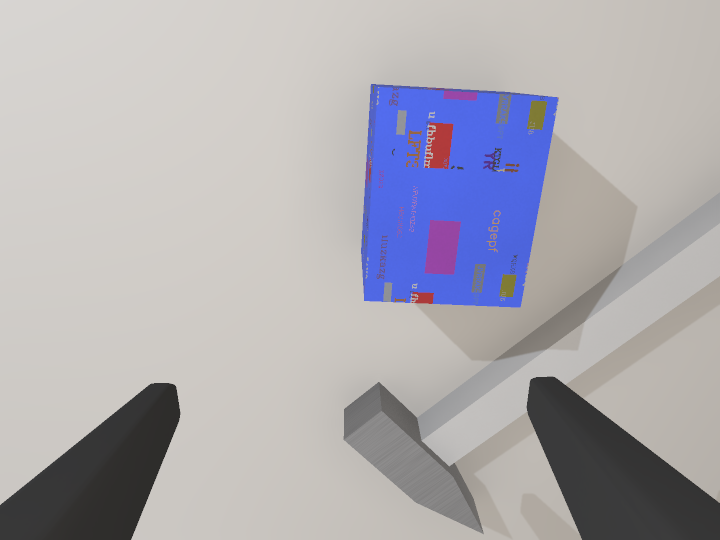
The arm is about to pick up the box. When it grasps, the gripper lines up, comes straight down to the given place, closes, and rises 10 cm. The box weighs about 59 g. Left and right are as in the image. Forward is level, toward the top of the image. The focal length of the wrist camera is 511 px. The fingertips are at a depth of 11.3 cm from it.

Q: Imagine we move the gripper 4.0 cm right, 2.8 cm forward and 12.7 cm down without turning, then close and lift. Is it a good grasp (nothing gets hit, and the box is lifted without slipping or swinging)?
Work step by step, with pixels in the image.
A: Open fingertips: (354, 170) and (531, 168)
Their height above the table: 0.3 cm
Way in: clear.
The fingers overlap it by 5.3 cm from their tips.
Width at the pads: 5.7 cm
Once gripped, the pads press on it head-on.
Weight: about 59 g
Center of mass: (441, 188), 0.3 cm horizontally from the middle of where it's gripped
The pads can hold that.
Answer: Yes.
